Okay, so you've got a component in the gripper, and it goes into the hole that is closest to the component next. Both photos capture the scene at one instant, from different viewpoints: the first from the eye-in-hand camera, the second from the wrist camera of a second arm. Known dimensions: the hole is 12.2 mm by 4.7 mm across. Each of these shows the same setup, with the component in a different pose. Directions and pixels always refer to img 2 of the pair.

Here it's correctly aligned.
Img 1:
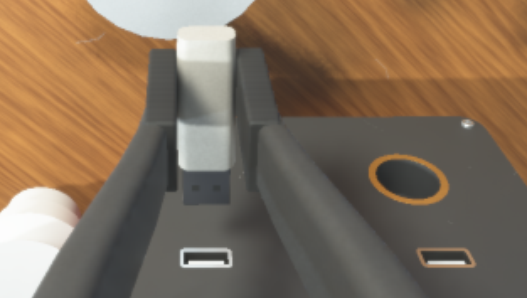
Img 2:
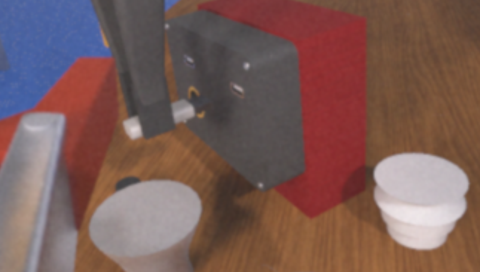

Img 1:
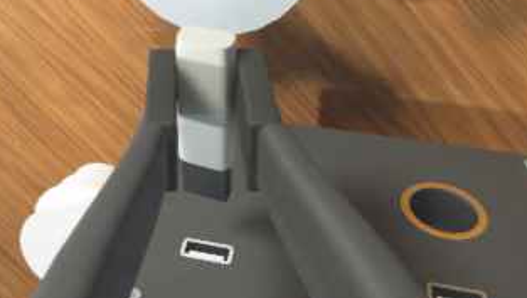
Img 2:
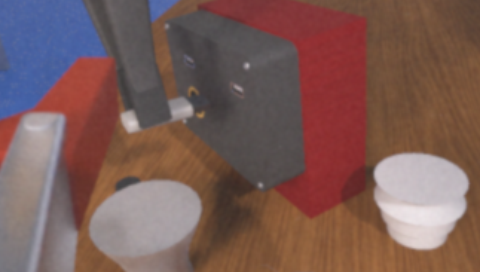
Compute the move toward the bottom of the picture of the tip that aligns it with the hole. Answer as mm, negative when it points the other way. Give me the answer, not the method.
0.0
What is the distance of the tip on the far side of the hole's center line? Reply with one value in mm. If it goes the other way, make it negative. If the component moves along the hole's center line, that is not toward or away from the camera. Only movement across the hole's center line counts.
0.0
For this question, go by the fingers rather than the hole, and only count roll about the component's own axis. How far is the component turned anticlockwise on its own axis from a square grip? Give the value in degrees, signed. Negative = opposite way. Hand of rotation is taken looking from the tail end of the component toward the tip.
-21.5

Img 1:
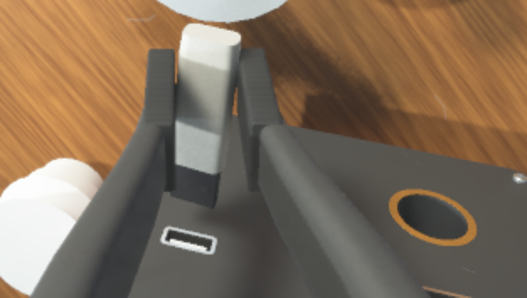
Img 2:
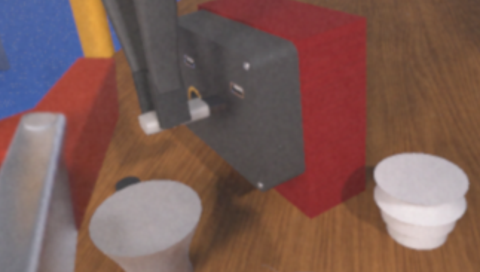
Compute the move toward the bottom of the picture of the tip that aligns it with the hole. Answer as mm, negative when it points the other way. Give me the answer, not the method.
-3.1
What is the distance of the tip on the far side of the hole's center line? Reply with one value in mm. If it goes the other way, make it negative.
1.2
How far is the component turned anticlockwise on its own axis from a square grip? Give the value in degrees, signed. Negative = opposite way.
-18.2
